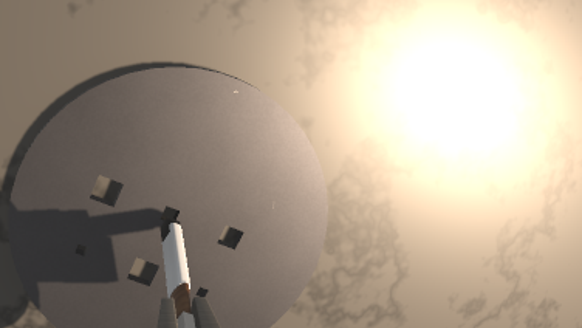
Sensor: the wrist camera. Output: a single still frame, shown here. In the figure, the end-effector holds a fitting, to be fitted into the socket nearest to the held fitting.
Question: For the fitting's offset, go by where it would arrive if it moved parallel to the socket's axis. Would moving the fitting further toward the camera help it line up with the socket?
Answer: Yes
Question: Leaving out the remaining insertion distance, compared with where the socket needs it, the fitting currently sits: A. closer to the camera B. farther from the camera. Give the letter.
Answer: B
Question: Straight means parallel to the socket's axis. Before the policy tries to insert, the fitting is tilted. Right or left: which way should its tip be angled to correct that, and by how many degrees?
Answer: Left, 5 degrees
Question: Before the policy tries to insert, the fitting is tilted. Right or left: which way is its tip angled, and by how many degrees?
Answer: Right, 5 degrees
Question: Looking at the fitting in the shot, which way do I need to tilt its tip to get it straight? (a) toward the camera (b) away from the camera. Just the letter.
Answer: b
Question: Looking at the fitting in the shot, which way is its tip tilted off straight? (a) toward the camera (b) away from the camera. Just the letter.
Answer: a
